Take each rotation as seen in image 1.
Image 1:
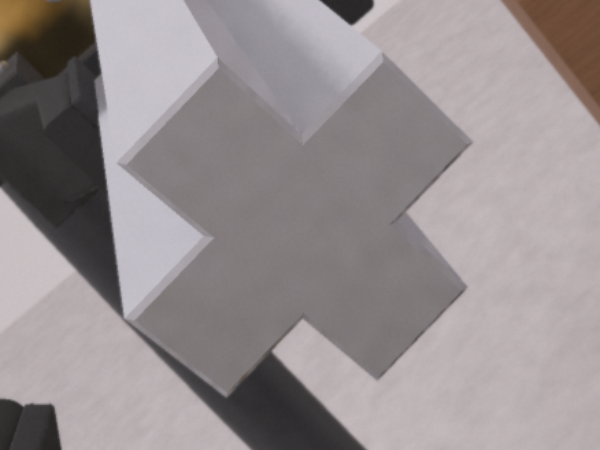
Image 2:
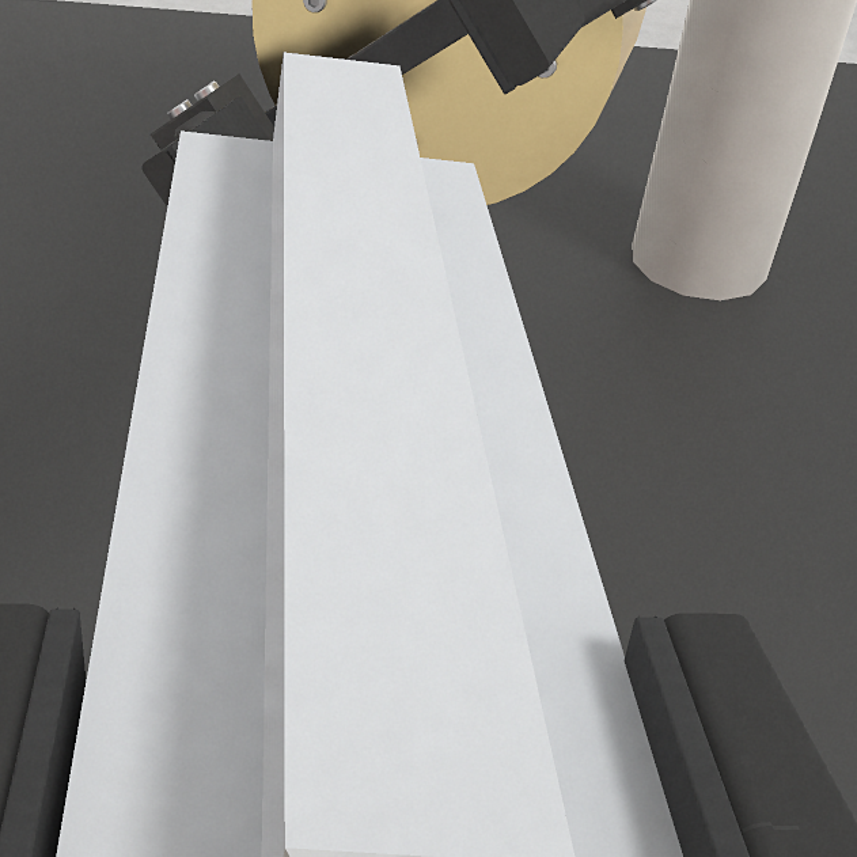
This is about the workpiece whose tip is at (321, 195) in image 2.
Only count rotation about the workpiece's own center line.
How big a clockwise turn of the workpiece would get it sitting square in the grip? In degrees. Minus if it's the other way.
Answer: 5
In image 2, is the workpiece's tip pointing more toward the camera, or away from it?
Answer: away
